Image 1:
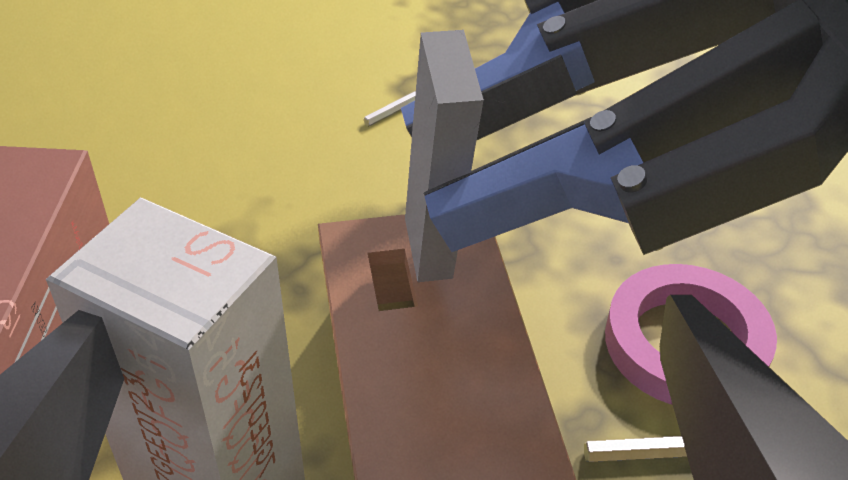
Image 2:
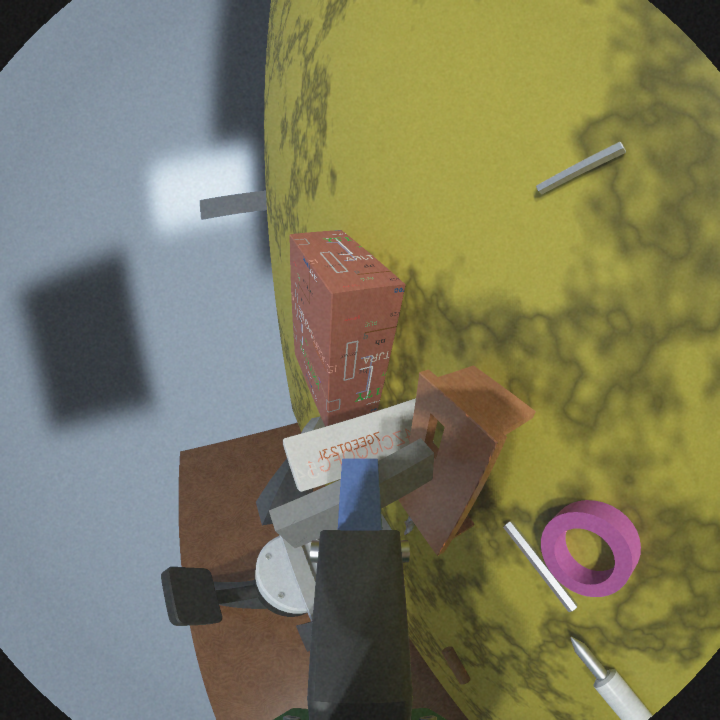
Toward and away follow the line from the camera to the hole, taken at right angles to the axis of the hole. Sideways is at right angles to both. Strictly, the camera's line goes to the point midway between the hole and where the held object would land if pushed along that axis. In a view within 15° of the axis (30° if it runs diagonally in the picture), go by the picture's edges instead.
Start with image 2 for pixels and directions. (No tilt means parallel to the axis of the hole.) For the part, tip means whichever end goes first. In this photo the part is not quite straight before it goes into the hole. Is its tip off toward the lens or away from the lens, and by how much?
Toward the lens, 8.1°
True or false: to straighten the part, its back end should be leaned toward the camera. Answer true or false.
true
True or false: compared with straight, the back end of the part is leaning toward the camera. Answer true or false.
false
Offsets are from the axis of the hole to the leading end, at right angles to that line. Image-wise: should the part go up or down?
Up
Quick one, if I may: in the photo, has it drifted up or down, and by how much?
Down, 6.8 mm
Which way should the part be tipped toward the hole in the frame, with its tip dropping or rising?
dropping
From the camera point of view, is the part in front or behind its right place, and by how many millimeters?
In front, 4.4 mm
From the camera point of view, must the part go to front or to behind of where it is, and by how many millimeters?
To behind, 4.4 mm
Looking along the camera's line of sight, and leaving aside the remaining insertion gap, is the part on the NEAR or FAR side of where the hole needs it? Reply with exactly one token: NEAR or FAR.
NEAR
